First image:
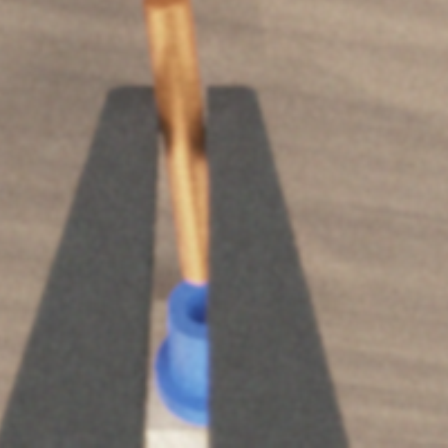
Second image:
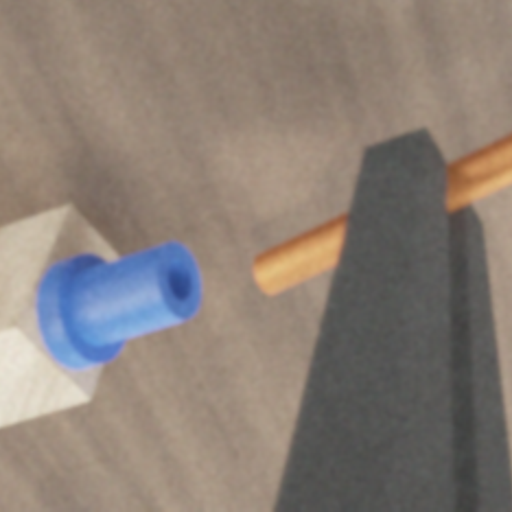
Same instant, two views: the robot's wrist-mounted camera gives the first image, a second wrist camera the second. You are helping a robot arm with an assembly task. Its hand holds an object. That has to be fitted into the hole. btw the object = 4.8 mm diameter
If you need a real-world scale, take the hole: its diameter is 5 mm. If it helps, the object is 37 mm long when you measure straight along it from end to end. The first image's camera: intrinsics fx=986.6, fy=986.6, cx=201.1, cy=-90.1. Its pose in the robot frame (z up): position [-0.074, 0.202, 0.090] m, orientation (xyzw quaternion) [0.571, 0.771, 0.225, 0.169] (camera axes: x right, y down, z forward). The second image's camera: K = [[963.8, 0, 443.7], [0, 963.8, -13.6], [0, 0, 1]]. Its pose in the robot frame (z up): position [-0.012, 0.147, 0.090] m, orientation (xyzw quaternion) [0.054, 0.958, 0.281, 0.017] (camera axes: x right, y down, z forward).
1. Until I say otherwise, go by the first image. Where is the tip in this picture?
[201, 268]
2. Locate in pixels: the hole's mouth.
[204, 307]
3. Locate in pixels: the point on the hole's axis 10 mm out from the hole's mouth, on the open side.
[203, 255]
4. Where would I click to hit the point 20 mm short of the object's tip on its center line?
[184, 134]
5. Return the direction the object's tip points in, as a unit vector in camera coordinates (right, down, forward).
[0.10, 0.88, 0.46]
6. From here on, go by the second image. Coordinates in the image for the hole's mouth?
[179, 280]
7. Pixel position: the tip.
[264, 274]
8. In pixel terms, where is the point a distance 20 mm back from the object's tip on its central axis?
[417, 202]
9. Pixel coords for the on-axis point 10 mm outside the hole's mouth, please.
[252, 256]
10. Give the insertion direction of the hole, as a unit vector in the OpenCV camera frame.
[-0.92, 0.34, 0.22]
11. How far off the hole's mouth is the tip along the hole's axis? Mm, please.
12.3 mm
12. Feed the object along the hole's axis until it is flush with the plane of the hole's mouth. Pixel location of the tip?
[171, 303]
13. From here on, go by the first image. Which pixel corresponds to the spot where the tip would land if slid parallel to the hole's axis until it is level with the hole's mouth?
[202, 332]
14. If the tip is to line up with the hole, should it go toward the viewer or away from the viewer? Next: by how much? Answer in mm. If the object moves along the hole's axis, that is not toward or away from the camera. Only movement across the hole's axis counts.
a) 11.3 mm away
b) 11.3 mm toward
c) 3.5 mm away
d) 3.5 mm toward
c
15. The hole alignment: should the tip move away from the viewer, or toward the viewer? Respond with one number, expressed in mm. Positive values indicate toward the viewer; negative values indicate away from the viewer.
-3.5
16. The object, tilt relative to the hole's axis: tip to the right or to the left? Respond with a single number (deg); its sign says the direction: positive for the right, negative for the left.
5.0
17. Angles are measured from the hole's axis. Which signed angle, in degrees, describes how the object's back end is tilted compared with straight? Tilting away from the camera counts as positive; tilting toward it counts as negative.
+5.1°
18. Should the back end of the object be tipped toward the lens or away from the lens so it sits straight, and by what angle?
Toward the lens, 5.1°
